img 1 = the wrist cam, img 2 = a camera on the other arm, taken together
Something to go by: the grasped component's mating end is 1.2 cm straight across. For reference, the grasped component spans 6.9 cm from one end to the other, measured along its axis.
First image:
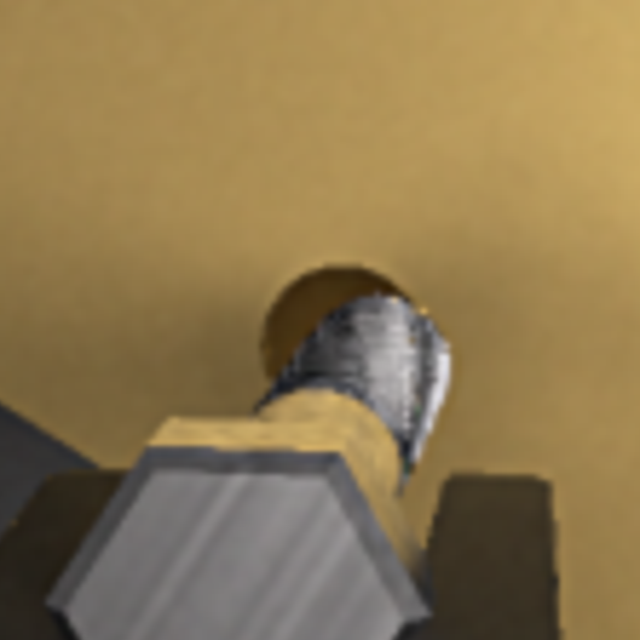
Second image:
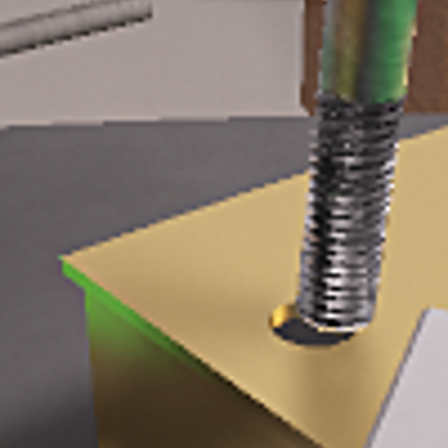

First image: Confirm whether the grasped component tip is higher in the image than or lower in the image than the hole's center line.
Lower
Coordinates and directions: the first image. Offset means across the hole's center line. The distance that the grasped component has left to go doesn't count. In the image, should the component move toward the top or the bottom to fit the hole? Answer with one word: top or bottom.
top
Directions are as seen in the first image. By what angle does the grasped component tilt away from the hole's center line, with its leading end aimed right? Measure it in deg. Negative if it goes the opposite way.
-4
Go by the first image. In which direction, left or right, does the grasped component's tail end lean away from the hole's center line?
Right
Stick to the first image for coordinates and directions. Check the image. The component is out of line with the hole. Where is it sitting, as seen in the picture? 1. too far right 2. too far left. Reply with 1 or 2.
1
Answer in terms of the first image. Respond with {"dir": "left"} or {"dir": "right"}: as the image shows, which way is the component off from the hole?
{"dir": "right"}
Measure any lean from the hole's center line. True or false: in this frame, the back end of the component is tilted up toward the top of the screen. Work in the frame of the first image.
False
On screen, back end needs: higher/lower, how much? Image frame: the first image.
Higher, 2°
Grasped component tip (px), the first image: (377, 365)
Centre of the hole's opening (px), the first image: (342, 346)
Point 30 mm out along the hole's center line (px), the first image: (259, 412)
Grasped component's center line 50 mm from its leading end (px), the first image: (285, 526)
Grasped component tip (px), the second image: (335, 311)
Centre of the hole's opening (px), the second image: (313, 322)
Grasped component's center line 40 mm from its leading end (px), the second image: (364, 60)
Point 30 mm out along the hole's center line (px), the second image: (321, 138)
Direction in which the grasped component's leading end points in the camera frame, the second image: [-0.09, 0.81, 0.58]
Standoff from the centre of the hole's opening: 0.003 m
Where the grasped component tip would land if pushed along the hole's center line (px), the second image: (334, 330)
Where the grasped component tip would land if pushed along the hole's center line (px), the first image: (384, 359)
